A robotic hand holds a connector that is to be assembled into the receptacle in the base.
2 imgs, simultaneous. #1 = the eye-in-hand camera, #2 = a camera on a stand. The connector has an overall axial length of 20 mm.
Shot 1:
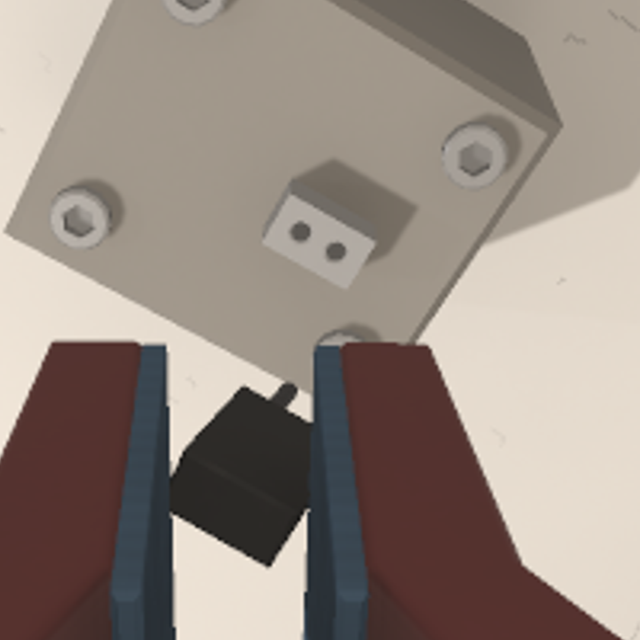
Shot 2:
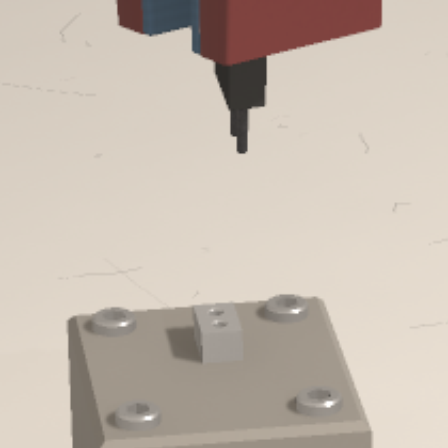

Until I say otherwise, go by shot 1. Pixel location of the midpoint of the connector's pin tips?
(309, 402)
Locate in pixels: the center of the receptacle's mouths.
(318, 242)
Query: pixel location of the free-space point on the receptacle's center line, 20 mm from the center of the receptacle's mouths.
(312, 340)
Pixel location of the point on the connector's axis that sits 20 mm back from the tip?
(228, 508)
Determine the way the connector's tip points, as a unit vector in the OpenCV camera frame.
[0.28, -0.42, 0.86]
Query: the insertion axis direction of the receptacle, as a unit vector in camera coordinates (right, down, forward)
[0.05, -0.55, 0.83]
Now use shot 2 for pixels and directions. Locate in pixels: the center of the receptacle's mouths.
(217, 317)
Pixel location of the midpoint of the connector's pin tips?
(238, 141)
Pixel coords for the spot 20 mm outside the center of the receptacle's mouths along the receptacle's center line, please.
(214, 169)
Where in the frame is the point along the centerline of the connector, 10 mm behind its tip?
(240, 75)
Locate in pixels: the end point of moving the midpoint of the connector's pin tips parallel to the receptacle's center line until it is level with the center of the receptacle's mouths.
(242, 309)
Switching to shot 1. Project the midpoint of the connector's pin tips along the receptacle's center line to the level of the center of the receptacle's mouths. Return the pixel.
(317, 284)
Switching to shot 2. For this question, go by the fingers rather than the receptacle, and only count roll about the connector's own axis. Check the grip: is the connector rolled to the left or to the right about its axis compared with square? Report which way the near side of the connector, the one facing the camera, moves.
Left
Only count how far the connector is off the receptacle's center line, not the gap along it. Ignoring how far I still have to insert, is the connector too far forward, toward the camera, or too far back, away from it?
It's too far back.
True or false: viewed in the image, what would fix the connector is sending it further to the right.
False
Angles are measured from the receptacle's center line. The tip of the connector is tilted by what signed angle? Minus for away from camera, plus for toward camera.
-14.7°
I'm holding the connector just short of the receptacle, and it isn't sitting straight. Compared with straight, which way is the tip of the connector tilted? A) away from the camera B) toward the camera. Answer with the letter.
A
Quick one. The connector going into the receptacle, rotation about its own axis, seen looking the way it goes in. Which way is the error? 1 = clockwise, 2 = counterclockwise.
2
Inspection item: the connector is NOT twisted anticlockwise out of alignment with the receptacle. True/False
False
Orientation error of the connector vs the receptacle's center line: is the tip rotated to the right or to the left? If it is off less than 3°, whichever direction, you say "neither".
neither
